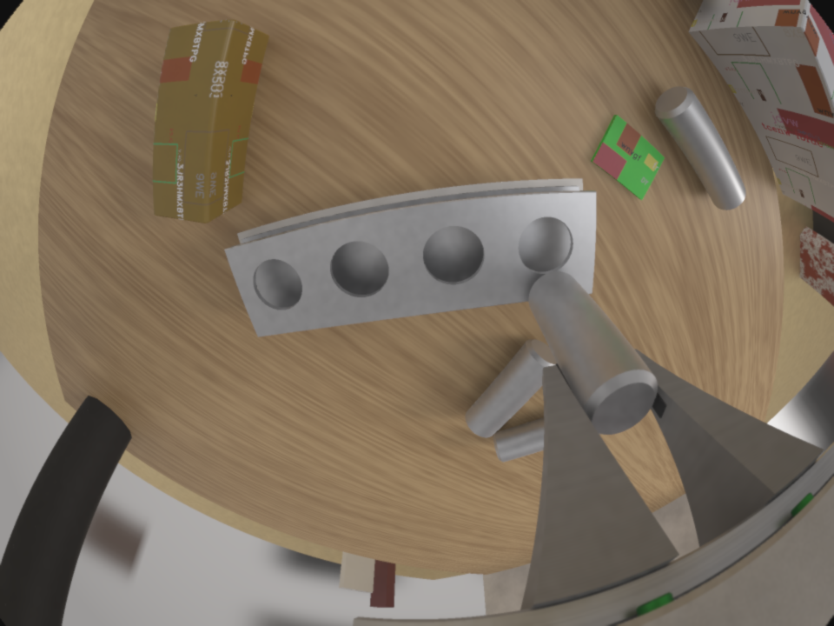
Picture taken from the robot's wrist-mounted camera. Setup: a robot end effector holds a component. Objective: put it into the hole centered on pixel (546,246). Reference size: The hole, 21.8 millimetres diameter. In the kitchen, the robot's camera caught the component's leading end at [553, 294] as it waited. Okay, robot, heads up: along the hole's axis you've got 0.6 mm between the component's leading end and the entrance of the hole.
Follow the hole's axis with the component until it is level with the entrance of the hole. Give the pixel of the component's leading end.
[552, 294]

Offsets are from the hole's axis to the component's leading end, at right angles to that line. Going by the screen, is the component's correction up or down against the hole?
The correction is up on the screen.

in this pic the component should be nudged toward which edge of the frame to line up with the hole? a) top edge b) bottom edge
a

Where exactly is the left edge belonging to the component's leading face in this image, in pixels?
[532, 293]

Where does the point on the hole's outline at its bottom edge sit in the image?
[542, 274]

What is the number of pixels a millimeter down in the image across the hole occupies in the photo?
2.7

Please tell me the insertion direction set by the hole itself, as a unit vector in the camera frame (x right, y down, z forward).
[0.02, -0.50, 0.87]

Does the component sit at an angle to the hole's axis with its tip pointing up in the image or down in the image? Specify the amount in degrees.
Up, 1°

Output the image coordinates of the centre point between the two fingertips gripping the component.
[590, 363]

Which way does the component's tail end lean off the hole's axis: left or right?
Left

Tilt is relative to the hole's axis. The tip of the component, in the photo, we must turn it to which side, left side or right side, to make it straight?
left

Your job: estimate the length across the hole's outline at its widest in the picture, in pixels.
58 px

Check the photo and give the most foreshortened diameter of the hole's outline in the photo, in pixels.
53 px

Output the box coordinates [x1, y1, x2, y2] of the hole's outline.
[518, 216, 573, 274]

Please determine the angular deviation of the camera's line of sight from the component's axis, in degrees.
32°

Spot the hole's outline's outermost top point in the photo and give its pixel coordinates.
[550, 216]

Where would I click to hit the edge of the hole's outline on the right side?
[572, 248]

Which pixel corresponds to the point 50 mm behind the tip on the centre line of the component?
[606, 378]

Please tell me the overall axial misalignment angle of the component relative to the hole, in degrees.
3°

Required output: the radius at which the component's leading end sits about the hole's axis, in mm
19.8 mm
